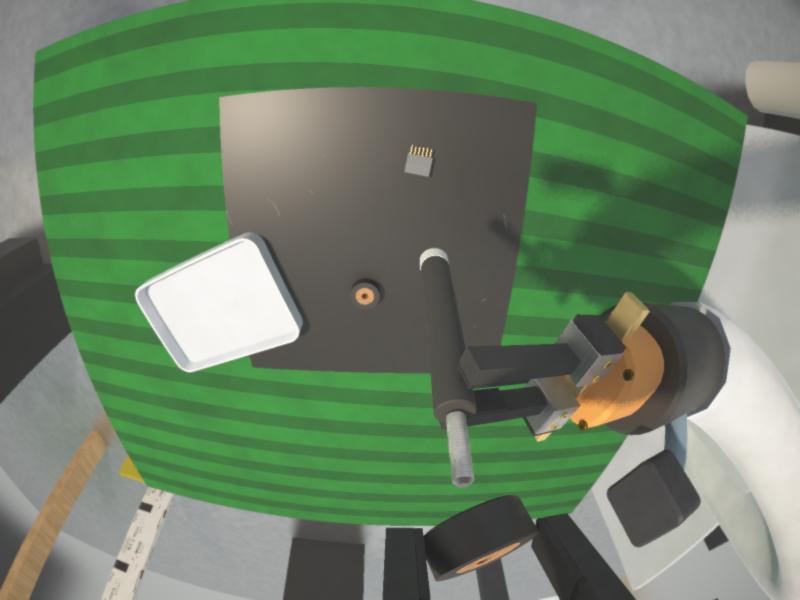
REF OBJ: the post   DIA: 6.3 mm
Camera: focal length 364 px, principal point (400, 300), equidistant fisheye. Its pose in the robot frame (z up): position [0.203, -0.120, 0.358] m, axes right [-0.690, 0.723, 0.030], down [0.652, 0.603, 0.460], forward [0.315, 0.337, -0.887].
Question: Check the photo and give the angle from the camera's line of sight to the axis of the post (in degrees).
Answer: 68
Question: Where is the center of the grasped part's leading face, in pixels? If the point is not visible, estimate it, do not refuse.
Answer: (469, 521)
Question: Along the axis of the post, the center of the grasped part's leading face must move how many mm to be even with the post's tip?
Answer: 10.4 mm
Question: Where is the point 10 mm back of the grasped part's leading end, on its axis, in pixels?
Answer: (485, 552)
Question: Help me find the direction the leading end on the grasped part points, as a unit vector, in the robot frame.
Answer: [0.08, -0.33, -0.94]
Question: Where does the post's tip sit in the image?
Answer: (463, 485)
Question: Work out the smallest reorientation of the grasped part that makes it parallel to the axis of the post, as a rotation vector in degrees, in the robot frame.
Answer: [13, 13, -3]
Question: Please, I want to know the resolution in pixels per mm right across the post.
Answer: 3.6
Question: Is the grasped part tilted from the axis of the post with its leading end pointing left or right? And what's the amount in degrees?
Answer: 18° left
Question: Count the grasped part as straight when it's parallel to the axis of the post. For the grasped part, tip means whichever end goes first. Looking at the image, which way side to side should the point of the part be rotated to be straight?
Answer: Right
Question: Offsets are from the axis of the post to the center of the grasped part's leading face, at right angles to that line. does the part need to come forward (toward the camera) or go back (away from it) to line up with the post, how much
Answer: forward, 2.1 mm
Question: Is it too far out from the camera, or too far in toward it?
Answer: Too far out from the camera, 2.1 mm.
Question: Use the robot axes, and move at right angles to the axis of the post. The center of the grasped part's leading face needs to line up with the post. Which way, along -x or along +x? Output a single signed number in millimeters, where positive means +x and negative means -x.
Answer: -0.7
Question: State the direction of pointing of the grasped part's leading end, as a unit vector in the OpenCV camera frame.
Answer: [-0.33, -0.58, 0.75]
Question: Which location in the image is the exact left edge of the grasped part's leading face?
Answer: (419, 542)
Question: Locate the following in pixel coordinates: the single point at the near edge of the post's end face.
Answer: (463, 483)
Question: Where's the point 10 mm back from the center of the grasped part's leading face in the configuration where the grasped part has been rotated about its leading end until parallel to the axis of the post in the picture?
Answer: (473, 555)
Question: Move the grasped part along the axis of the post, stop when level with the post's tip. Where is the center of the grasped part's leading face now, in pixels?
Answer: (466, 487)
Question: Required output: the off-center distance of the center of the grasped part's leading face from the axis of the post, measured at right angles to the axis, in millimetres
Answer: 2.2
